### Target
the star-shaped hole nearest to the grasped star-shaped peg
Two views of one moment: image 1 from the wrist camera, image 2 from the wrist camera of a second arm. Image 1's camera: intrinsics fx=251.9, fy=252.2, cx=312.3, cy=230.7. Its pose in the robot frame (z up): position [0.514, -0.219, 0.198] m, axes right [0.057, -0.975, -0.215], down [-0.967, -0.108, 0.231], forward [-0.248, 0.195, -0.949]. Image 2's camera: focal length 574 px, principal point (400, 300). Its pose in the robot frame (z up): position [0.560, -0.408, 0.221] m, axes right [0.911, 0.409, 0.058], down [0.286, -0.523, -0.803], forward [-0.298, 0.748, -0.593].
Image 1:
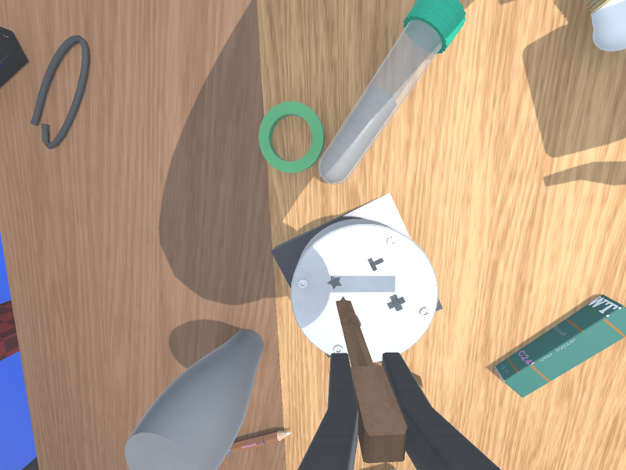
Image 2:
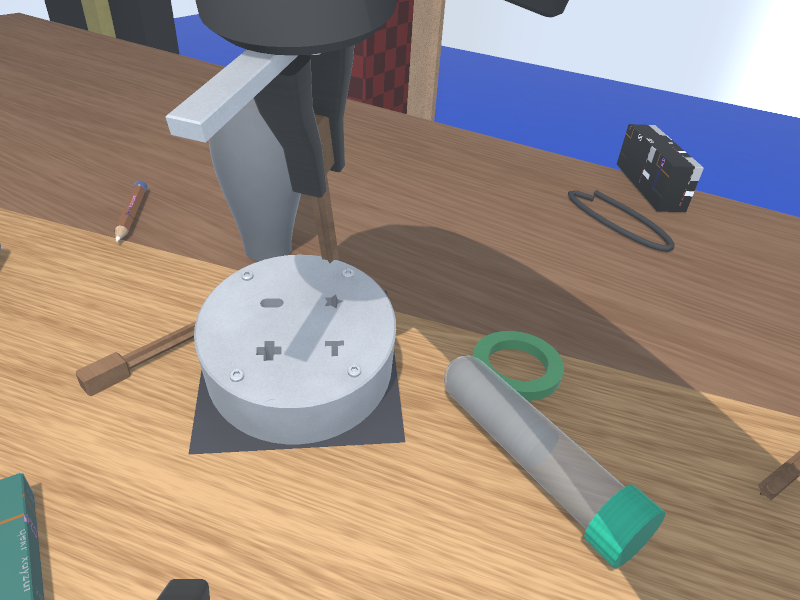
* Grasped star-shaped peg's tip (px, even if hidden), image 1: (342, 302)
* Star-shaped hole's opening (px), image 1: (334, 282)
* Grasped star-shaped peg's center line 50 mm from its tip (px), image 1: (365, 377)
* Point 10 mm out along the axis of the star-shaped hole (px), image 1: (335, 287)
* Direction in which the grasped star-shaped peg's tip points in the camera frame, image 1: [-0.03, -0.22, 0.97]
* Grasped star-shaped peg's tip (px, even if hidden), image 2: (331, 258)
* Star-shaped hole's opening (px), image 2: (332, 301)
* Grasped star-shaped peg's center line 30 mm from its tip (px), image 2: (323, 208)
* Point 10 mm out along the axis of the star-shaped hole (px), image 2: (332, 287)
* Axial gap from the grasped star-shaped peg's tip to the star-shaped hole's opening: 33.2 mm
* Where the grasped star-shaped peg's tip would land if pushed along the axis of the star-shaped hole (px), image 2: (331, 305)
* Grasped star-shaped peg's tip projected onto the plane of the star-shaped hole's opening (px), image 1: (339, 281)

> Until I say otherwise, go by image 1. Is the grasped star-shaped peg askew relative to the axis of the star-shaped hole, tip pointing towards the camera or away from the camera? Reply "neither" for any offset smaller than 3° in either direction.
Towards

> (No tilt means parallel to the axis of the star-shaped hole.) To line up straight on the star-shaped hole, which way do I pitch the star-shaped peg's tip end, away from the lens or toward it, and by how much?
Away from the lens, 5°

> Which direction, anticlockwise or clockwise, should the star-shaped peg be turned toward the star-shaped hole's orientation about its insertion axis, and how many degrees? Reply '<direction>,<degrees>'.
anticlockwise,26

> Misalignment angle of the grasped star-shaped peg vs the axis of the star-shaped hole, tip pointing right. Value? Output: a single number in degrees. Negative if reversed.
-4

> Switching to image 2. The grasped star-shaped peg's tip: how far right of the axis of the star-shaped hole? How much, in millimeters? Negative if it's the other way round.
-0.7

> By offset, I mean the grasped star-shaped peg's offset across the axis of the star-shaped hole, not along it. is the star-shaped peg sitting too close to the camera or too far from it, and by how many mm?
too close to the camera, 2.9 mm
